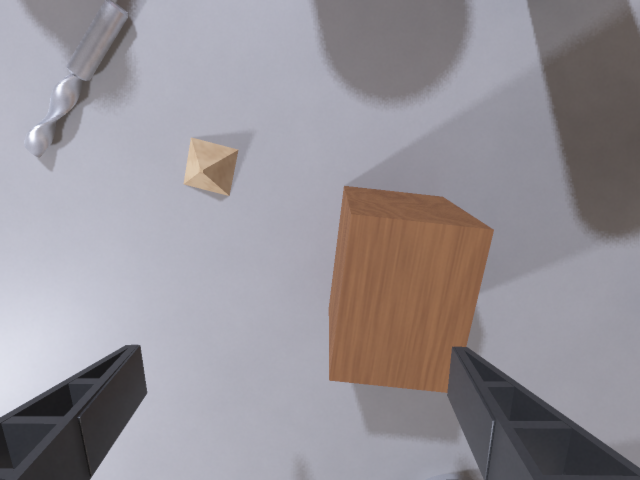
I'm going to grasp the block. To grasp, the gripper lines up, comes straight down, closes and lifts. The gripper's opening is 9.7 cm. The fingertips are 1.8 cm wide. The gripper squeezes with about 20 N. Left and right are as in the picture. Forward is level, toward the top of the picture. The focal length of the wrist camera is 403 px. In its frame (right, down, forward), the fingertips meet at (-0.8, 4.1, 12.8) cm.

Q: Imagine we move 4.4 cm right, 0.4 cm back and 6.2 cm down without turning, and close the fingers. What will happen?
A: It's held firmly, and lifts cleanly.

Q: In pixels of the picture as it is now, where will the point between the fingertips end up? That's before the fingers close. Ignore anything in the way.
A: (400, 300)

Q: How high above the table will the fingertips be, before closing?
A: 7.1 cm
